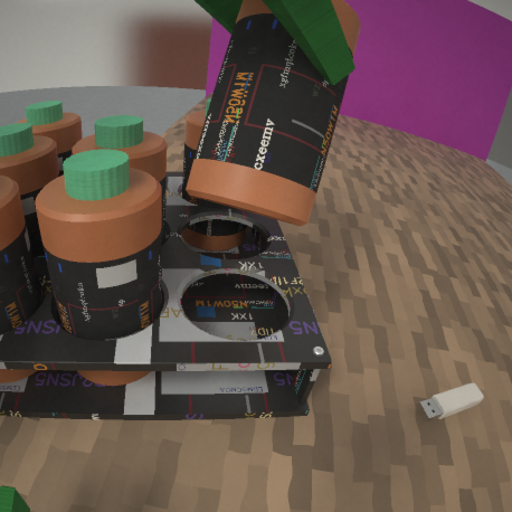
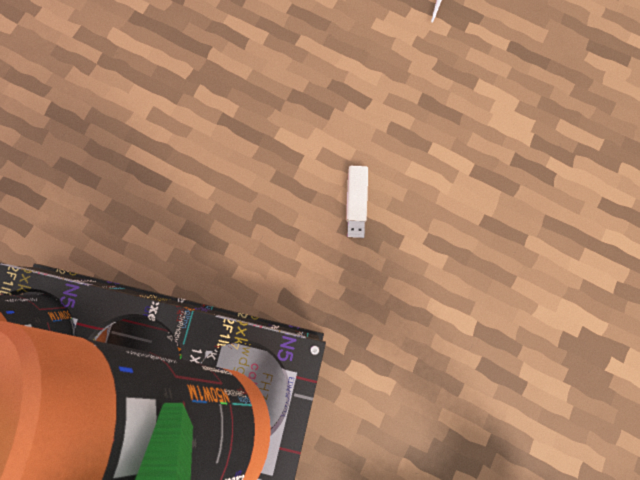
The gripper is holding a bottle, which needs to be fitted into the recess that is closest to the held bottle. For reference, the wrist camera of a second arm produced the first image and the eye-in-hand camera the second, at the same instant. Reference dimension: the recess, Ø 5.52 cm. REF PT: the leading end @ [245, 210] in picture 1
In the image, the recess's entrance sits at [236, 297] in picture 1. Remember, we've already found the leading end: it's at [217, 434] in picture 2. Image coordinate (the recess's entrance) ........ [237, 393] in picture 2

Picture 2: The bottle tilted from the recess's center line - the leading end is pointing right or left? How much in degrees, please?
21° right
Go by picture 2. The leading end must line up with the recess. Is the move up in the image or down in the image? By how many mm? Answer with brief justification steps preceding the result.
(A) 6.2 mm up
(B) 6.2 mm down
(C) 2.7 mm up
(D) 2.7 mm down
Leading end at [217, 434], recess at [237, 393]
Gap along the axis ≈ 49.9 mm
Pushed straight in, it lands at [241, 398]
Its miss has a component of 5.1 px down in the image
Scale that way ≈ 1.86 px/mm
Offset = 5.1 / 1.86 = 2.7 mm
Answer: C
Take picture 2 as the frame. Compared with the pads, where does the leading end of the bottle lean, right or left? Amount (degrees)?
21° right
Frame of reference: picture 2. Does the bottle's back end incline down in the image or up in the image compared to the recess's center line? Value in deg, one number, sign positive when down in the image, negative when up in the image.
-18
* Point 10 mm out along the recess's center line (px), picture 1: [238, 281]
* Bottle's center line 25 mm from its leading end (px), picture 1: [261, 153]
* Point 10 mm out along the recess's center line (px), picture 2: [233, 398]
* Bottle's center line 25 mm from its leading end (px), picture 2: [177, 437]
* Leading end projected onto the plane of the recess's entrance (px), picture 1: [232, 300]
